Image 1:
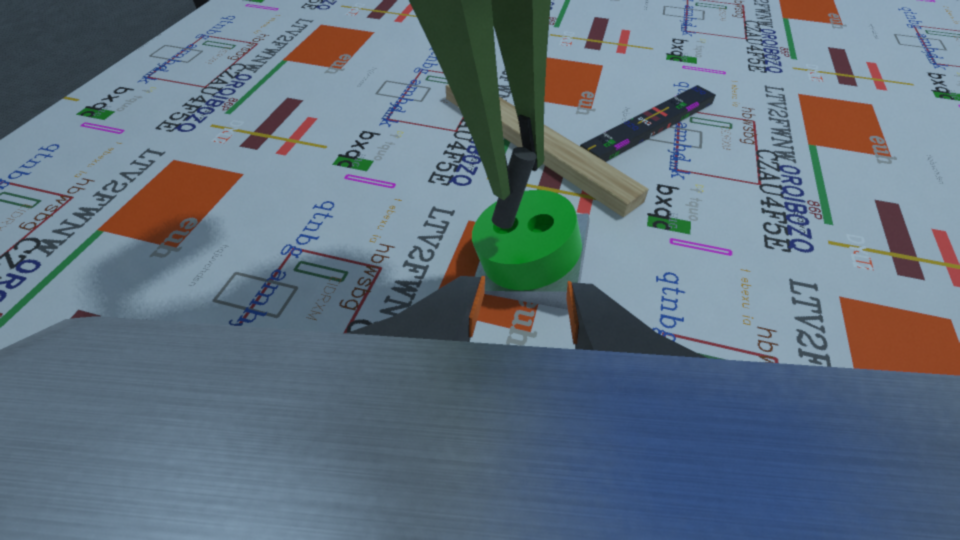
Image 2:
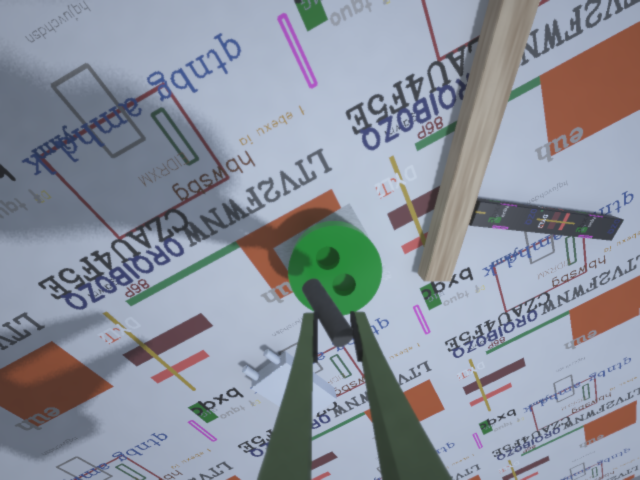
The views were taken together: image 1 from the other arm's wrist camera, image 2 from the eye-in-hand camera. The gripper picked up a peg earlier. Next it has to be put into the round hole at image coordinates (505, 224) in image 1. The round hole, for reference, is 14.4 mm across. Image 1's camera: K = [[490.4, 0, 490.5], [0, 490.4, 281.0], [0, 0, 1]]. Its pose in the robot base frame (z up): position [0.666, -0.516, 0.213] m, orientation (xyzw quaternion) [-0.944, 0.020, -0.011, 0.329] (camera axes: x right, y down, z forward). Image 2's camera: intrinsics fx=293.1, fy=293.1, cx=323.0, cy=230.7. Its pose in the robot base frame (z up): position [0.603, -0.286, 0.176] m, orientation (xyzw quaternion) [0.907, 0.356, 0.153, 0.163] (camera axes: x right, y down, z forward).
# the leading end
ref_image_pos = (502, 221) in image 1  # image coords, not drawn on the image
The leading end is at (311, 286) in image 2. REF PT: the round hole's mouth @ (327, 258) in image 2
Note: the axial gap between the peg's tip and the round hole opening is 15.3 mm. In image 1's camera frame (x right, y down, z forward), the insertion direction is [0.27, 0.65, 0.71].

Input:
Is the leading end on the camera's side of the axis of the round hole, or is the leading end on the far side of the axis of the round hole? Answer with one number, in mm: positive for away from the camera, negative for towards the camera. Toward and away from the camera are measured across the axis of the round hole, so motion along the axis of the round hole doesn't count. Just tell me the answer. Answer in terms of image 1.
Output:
-15
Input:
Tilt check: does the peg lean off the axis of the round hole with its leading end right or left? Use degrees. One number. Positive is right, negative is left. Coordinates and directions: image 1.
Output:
-29.8
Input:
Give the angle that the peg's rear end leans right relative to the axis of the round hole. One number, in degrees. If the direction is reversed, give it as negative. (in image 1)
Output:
29.8
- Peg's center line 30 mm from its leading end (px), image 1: (519, 169)
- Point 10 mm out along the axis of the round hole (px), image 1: (500, 210)
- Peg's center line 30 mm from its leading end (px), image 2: (335, 324)
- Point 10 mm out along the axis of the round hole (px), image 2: (328, 263)
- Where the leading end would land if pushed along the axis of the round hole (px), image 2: (311, 277)
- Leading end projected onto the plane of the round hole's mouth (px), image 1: (509, 243)
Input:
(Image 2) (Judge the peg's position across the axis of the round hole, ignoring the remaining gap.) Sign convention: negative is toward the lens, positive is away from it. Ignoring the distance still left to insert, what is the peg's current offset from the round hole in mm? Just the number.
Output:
12
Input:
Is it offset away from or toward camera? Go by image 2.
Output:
Away
